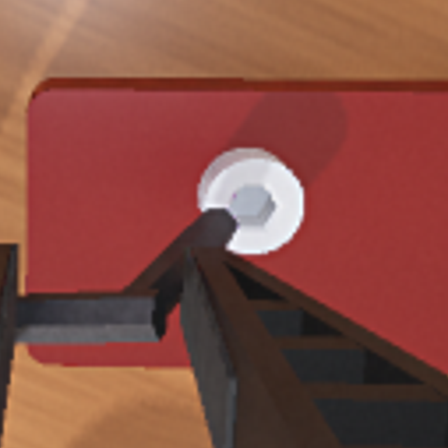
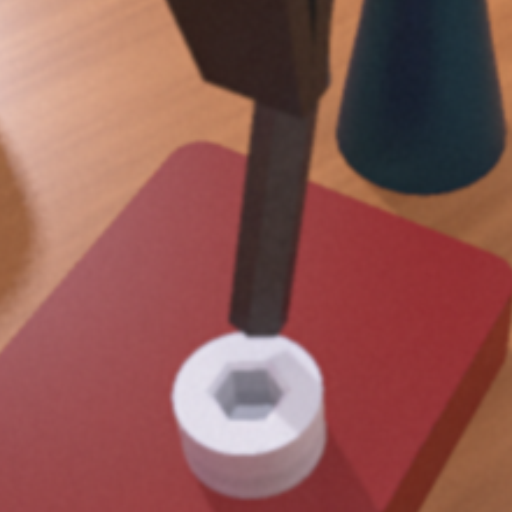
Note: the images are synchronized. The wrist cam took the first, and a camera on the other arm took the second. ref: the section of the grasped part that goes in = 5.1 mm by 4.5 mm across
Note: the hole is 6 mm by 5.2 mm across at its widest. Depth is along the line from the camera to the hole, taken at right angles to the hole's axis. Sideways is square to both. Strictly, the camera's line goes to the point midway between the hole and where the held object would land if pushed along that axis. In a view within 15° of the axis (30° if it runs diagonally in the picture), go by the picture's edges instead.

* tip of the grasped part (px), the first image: (218, 224)
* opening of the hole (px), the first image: (254, 207)
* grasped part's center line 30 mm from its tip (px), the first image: (149, 299)
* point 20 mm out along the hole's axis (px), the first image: (283, 253)
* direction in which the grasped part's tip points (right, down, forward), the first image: [0.40, -0.28, 0.87]
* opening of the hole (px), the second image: (248, 391)
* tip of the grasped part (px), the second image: (257, 325)
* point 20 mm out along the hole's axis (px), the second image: (226, 237)
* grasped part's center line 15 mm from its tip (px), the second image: (277, 170)
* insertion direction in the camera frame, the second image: [-0.05, 0.60, 0.80]
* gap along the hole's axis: 2.8 mm
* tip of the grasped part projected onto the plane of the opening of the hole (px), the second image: (259, 344)
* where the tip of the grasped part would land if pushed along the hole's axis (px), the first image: (216, 219)
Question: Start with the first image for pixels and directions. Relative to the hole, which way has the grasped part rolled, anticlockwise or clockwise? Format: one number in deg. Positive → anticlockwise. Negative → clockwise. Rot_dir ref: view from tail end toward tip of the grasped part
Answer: 10
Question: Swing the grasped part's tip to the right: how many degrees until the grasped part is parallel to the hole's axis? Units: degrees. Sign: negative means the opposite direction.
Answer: -18
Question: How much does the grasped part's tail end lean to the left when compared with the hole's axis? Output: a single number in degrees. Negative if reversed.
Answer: 18
